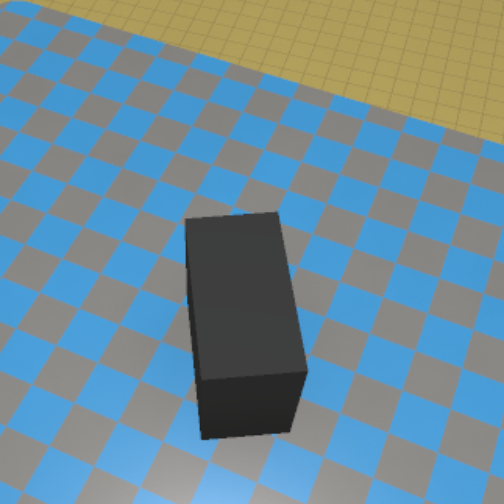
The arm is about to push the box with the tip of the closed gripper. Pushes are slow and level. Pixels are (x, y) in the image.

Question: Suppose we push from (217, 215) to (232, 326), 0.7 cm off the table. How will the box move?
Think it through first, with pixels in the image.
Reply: In the image, it goes mostly down.
The center of mass is at (238, 328). Projected to the push's height, it's at (236, 352).
The push's line passes through the center of mass.
Pushing down, through the center of mass, slides it with almost no turn.
Answer: It slides along with almost no turn.
